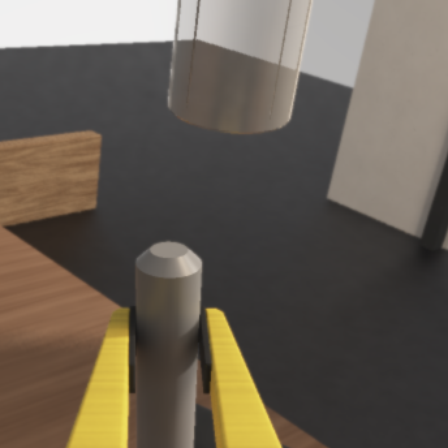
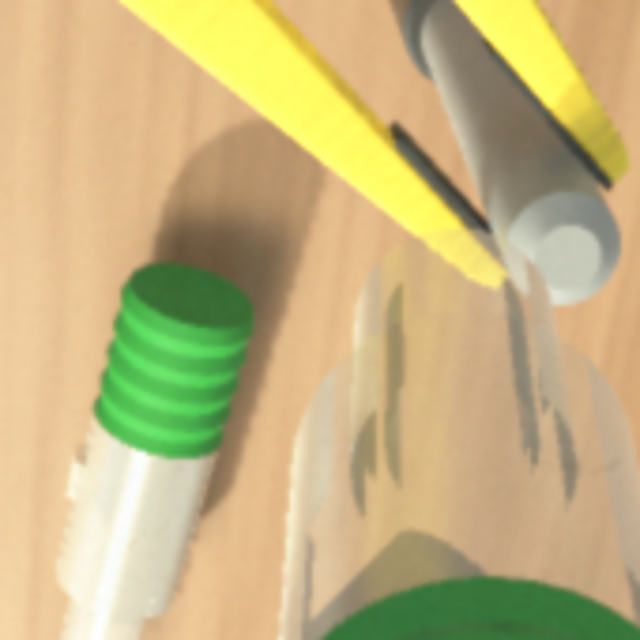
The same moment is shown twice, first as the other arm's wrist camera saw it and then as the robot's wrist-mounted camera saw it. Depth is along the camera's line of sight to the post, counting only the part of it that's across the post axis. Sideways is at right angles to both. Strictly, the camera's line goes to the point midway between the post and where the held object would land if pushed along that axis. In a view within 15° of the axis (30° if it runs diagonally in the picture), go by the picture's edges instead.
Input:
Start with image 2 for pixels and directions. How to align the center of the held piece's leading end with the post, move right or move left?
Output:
right

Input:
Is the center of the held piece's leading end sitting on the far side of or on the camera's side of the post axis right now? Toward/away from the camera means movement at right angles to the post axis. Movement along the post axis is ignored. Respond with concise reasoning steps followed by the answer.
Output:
Image 2: leading end at (454, 322), post at (567, 258)
Image 1: leading end at (228, 111), post at (169, 249)
Let g be the gap along the axis, d the offset away from image 2's camera, and s the offset to the right in image 2
s ≈ -8.9 mm
In image 2 it looks 0.5 mm out along the axis: 0.4 g + 0.92 d + 0.06 s = 0.5
In image 1 it looks 14.6 mm out along the axis: 0.91 g + 0.4 d + 0.13 s = 14.6
Solving: g = 20.8 mm, d = -7.9 mm
Answer: camera's side

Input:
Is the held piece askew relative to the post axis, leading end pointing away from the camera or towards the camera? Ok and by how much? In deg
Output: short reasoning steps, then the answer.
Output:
Leading end at (454, 322)
30 mm back along its center line: (468, 541)
If it were straight, that would be at (523, 540)
The difference has a component of 18.6 px towards the camera
At about 16.18 px/mm, that's 18.6 / 16.18 = 1.1 mm
Its tail end leans asin(1.1 / 30) = 2° that way, so its leading end points away from the camera
Answer: away, 2 deg
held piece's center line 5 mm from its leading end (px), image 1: (235, 63)
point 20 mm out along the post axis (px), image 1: (172, 94)
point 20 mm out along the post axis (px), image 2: (617, 369)
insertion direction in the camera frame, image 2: [-0.11, -0.58, 0.81]
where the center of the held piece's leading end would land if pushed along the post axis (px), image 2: (418, 209)
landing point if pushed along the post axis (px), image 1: (217, 287)

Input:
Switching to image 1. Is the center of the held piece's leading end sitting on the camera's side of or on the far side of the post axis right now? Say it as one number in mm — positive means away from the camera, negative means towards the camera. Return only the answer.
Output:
-10.1

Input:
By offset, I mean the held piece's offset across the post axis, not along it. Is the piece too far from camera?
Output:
No
